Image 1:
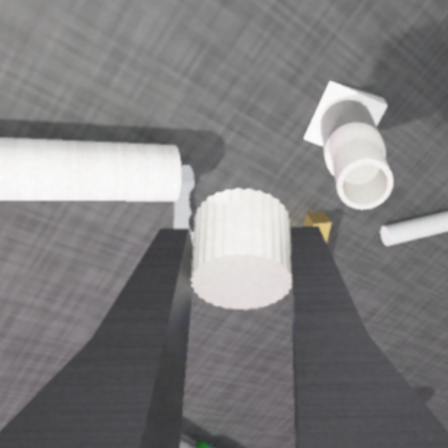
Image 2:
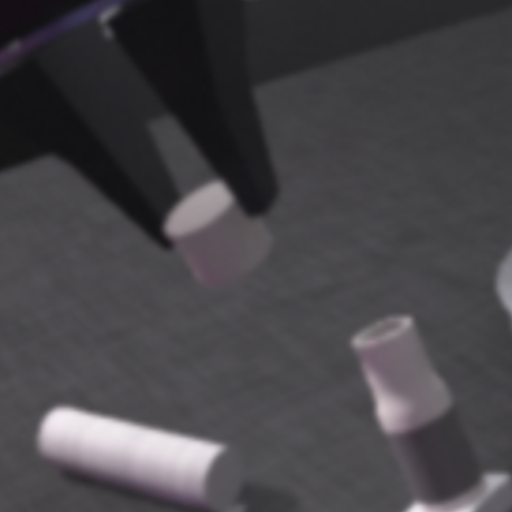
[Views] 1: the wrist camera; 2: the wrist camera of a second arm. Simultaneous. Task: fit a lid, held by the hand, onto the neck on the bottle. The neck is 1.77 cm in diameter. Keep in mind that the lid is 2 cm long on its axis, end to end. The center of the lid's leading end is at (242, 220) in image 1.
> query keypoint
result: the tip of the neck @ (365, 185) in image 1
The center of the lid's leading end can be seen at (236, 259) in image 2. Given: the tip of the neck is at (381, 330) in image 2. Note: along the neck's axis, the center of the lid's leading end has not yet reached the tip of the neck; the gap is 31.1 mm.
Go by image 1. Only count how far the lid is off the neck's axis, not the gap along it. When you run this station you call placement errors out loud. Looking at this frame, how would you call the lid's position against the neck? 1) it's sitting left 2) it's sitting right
1
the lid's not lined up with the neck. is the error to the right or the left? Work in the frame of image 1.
to the left
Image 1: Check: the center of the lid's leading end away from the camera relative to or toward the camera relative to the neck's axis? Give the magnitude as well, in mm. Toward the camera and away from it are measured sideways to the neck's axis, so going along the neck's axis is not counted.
Toward, 11.1 mm
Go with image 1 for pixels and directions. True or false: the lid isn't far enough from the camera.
True
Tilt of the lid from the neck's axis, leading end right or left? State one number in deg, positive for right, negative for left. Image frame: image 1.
2
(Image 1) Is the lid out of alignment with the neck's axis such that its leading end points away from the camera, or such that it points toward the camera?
Toward
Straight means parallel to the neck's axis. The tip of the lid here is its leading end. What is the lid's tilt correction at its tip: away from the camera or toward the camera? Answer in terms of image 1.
The tip needs 20° away from the camera.
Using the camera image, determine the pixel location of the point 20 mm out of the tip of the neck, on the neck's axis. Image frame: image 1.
(375, 217)
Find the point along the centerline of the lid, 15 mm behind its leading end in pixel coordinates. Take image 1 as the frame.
(242, 267)
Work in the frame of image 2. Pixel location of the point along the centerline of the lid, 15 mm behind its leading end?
(209, 219)
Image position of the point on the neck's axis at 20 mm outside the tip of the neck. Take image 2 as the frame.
(353, 265)
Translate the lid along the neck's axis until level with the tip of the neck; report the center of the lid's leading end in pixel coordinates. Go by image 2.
(278, 354)
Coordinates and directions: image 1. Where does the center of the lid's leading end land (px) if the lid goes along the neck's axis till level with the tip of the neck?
(246, 169)
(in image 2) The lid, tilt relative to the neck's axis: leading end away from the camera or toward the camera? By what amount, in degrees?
Away, 18°
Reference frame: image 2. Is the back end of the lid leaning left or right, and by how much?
Left, 9°
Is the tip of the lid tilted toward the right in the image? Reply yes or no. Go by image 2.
yes
